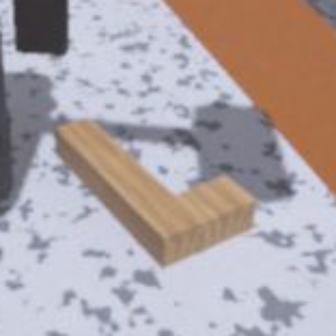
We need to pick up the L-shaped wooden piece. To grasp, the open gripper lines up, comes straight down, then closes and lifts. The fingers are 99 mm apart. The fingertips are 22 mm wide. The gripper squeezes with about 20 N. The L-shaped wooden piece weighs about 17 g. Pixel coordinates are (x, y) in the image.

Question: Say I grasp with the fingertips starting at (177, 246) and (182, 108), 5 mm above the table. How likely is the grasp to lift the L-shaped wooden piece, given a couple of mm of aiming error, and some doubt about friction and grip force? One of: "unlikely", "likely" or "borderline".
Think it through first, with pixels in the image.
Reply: Way in: a finger hits the L-shaped wooden piece at (164, 238).
Answer: unlikely
